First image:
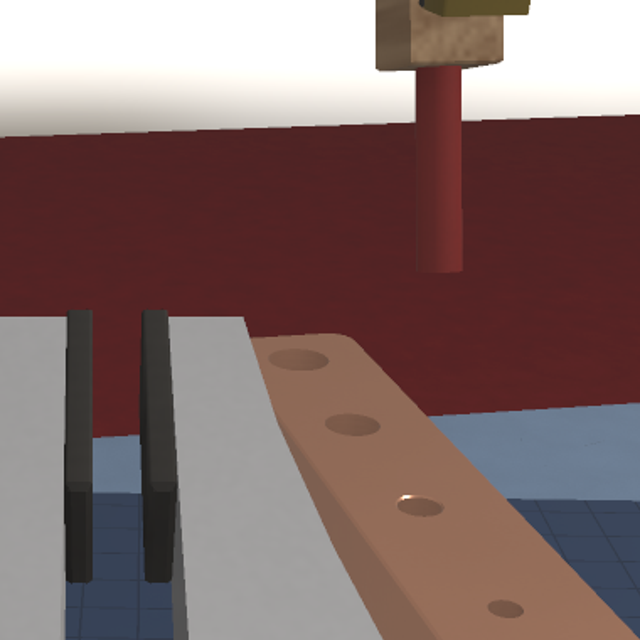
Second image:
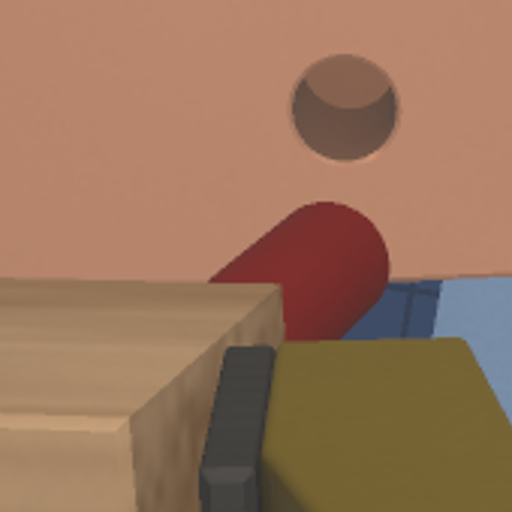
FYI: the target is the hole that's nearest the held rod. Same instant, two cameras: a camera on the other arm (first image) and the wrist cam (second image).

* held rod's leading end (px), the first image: [439, 271]
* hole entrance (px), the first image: [419, 505]
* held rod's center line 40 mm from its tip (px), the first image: [438, 43]
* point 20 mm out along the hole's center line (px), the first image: [428, 408]
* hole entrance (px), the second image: [344, 110]
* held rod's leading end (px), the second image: [329, 262]
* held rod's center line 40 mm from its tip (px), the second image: [110, 460]
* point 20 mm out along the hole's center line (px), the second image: [339, 166]
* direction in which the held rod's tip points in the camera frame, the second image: [0.22, -0.32, 0.92]
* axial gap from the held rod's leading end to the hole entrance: 46.6 mm
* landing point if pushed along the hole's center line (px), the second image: [344, 112]
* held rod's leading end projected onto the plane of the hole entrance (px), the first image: [418, 505]
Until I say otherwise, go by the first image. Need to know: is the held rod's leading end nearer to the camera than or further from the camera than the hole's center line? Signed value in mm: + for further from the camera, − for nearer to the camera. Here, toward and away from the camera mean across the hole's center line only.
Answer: 0.0
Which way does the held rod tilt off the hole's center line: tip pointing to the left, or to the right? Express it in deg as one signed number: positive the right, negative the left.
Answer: 5.1
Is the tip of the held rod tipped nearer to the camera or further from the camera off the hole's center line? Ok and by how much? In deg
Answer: nearer, 13.6°
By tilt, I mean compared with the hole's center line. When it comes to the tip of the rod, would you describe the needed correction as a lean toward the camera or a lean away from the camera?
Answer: Away
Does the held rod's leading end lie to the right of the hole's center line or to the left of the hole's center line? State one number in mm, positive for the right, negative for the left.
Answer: -0.1
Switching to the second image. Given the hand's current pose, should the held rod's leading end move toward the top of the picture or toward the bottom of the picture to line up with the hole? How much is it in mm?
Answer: up, 0.1 mm
